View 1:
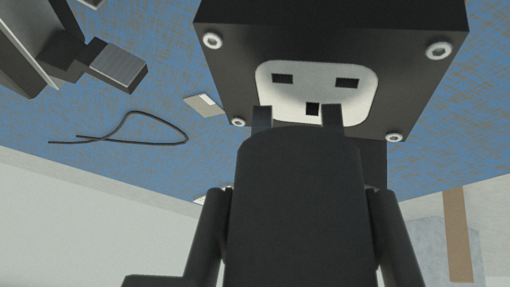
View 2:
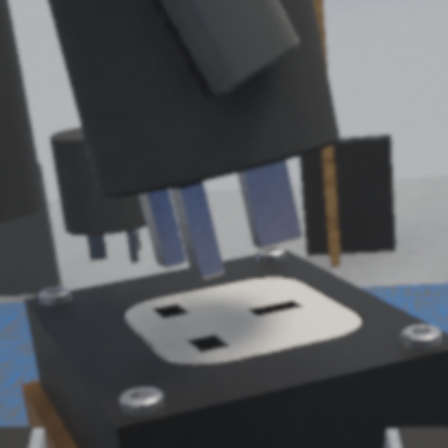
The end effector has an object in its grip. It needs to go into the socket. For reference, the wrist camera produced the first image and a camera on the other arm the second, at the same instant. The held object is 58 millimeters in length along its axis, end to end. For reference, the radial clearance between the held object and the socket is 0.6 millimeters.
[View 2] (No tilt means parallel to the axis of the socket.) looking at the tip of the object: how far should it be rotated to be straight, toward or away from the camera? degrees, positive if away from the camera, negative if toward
+5.9°

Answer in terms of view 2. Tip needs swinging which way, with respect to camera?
Away from the camera.

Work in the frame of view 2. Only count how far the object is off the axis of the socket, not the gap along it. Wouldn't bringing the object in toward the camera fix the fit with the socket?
No

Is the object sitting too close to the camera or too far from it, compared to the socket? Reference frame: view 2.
Too close

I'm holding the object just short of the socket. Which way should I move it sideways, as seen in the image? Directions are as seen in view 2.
Left.

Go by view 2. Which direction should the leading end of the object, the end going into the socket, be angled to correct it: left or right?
left

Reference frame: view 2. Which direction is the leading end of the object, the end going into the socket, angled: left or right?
right

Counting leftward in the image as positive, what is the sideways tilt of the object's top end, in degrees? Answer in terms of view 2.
7.1°
